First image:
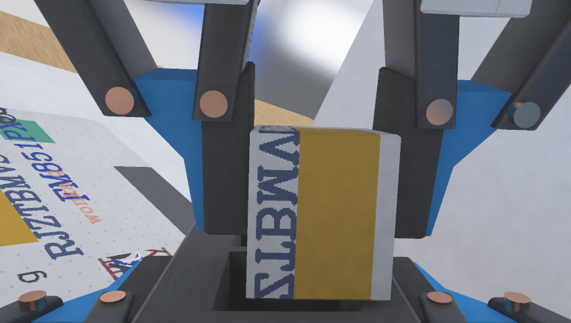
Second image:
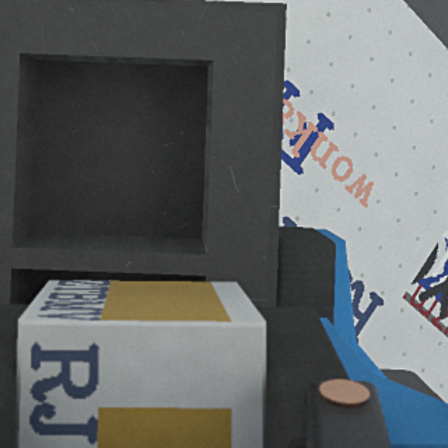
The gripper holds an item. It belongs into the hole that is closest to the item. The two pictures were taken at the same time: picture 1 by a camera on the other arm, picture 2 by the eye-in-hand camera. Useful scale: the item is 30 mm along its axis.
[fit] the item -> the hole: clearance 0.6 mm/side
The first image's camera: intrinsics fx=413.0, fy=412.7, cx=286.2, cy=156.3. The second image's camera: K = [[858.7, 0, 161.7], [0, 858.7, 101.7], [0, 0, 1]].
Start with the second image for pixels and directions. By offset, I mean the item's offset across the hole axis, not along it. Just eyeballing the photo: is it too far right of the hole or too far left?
It's too far right.

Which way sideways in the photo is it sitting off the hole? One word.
right

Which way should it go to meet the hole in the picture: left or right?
Left

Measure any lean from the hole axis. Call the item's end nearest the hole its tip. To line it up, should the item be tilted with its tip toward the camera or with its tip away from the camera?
Tilt it 3° with its tip toward the camera.

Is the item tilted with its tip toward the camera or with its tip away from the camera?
It's tilted 3° with its tip away from the camera.

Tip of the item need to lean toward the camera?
Yes
